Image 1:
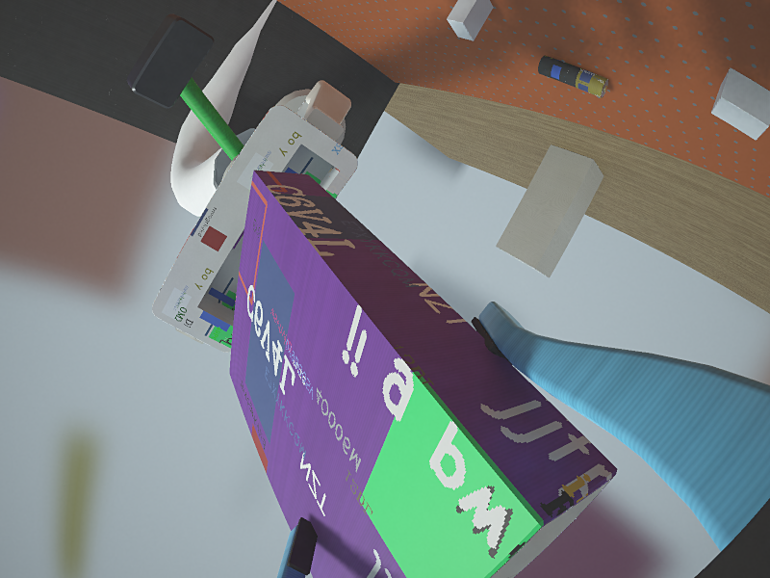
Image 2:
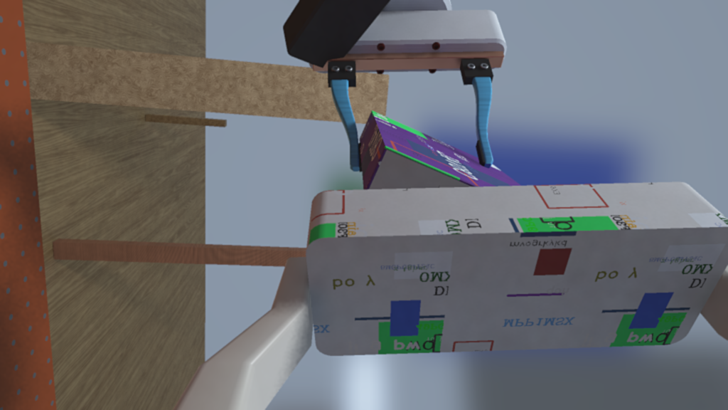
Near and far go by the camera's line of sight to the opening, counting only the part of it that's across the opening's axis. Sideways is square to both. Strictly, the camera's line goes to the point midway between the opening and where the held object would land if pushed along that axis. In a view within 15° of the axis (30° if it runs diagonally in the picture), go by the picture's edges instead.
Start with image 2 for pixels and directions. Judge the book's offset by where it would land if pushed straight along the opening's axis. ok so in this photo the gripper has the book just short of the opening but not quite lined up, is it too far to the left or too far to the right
too far to the right

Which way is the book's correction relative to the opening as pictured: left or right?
Left

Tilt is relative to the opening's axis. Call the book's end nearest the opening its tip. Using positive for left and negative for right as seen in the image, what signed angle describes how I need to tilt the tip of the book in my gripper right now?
7°

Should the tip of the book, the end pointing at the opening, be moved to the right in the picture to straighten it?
No

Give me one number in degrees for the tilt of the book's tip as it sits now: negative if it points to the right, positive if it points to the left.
-7°

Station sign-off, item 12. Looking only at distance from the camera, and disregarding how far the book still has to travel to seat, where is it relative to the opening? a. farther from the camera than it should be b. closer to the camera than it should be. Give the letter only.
a

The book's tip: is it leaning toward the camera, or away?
toward
